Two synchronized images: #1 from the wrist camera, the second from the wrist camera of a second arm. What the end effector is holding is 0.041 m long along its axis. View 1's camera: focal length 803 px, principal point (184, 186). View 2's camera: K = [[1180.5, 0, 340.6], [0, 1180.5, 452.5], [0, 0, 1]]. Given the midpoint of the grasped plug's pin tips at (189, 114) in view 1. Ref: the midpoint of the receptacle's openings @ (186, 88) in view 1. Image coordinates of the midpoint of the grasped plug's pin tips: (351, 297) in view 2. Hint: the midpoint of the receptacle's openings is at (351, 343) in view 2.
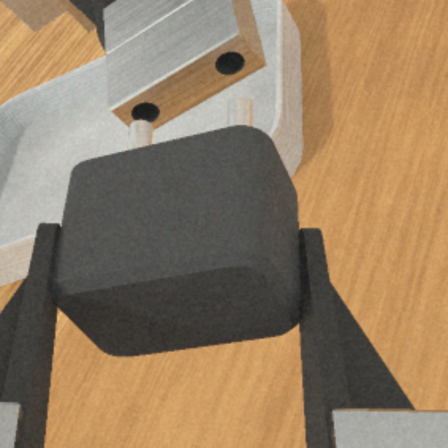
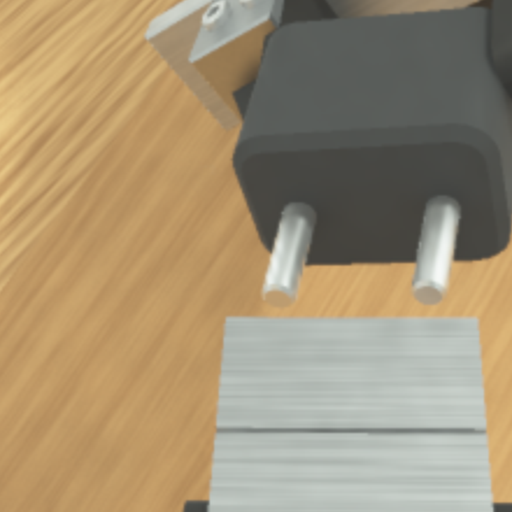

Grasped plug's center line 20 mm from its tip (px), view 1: (183, 203)
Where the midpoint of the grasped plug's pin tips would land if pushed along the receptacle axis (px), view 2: (351, 342)
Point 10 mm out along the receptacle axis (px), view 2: (351, 282)
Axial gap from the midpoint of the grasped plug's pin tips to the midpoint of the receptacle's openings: 7.2 mm
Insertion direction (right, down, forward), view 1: [-0.10, -0.74, 0.67]
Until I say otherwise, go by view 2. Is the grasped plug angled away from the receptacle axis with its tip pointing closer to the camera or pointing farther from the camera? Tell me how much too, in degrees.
2.1° farther
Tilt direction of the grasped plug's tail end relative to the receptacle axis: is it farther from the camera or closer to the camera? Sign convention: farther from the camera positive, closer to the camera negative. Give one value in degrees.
-2.1
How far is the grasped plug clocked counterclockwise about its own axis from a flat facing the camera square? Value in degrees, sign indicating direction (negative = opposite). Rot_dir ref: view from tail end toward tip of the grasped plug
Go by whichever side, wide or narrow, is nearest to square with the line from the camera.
-20.2
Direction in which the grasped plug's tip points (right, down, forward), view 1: [0.06, -0.78, 0.62]
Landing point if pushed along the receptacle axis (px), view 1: (185, 87)
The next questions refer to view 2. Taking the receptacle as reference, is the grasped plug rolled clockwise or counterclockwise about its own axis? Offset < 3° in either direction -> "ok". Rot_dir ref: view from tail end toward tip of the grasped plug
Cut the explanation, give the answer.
Clockwise
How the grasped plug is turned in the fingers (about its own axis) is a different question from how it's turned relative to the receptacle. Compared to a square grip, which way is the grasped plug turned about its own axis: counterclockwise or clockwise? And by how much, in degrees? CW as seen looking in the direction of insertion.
23.2° counterclockwise
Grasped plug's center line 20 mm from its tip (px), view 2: (376, 183)
